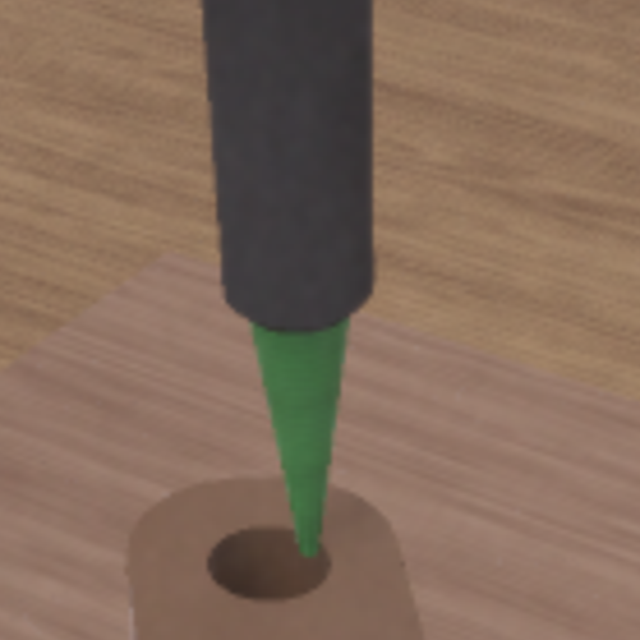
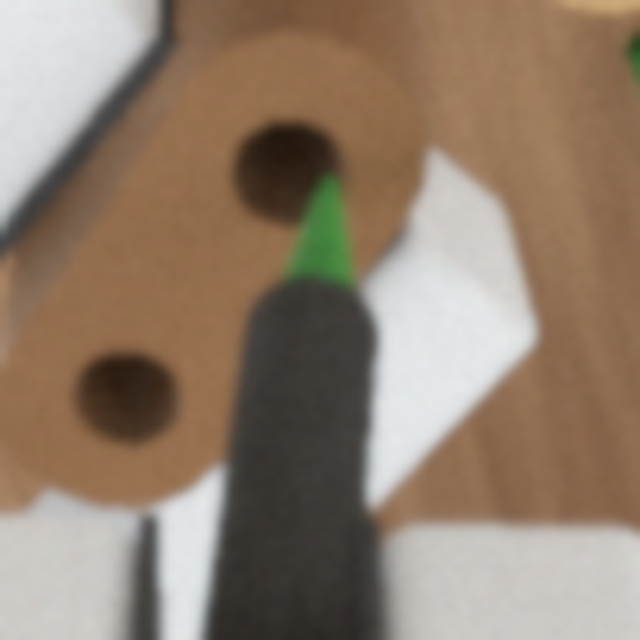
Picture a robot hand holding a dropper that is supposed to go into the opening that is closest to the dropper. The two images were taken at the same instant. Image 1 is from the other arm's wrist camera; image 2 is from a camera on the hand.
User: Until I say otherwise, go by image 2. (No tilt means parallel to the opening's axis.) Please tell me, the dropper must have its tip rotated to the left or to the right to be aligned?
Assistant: To the left.
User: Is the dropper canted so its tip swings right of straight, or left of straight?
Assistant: Right
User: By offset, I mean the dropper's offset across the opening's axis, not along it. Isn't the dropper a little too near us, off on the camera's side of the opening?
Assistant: No
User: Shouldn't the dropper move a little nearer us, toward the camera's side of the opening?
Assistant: Yes
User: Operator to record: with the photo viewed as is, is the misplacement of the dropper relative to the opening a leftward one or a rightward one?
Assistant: Rightward
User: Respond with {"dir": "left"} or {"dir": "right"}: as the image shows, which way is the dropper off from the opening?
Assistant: {"dir": "right"}
